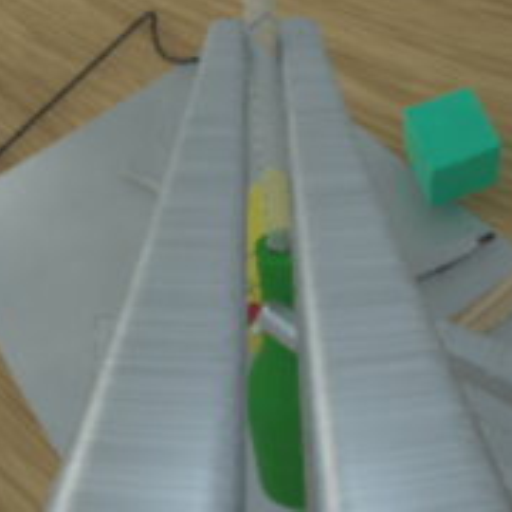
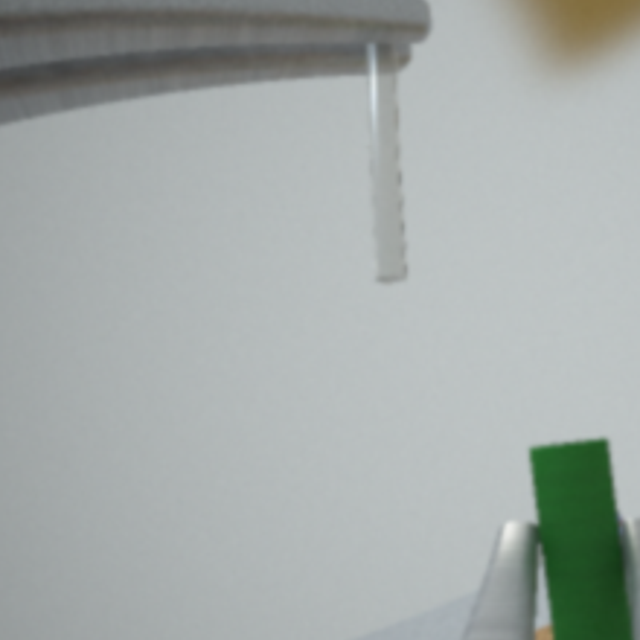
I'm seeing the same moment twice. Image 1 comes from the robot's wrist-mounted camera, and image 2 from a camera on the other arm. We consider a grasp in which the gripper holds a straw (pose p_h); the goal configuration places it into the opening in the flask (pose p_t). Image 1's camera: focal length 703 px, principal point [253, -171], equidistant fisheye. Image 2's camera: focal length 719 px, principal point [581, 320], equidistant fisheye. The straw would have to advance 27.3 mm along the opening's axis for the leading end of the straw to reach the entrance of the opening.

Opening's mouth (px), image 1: [281, 245]
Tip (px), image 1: [280, 243]
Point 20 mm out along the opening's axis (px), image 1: [275, 184]
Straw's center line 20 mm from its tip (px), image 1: [273, 164]
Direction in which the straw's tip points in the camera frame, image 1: [0.08, 0.98, 0.18]
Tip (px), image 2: [391, 279]
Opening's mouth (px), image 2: [568, 442]
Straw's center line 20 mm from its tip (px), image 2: [384, 156]
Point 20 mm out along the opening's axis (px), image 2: [554, 323]
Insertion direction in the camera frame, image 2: [0.12, 0.98, -0.15]
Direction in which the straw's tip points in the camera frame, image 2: [0.12, 0.98, -0.15]
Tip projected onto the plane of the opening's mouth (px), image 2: [408, 461]
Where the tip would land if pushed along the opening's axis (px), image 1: [289, 329]
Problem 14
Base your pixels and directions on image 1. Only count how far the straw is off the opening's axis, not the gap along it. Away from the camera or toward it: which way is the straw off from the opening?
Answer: toward
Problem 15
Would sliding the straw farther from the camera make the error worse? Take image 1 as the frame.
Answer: No
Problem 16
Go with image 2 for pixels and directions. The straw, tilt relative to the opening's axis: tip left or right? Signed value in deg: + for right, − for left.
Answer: 0
